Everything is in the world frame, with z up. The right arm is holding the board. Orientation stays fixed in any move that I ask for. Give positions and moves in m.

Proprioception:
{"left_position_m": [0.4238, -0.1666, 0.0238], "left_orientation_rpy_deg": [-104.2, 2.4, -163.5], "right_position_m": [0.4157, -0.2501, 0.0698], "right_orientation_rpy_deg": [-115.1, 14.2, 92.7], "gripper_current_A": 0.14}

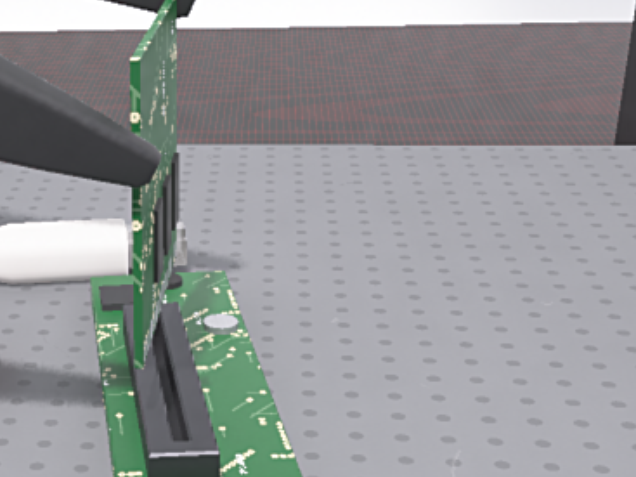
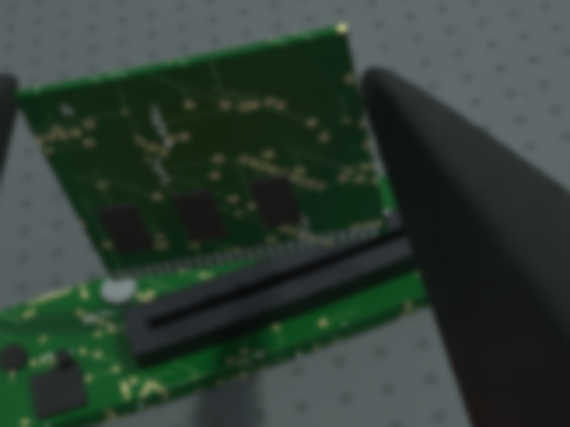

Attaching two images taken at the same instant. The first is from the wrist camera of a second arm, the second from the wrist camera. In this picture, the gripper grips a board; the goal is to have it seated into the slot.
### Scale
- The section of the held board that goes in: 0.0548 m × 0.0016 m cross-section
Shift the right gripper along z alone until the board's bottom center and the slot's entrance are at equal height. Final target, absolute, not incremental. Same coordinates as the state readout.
[0.4157, -0.2501, 0.0582]
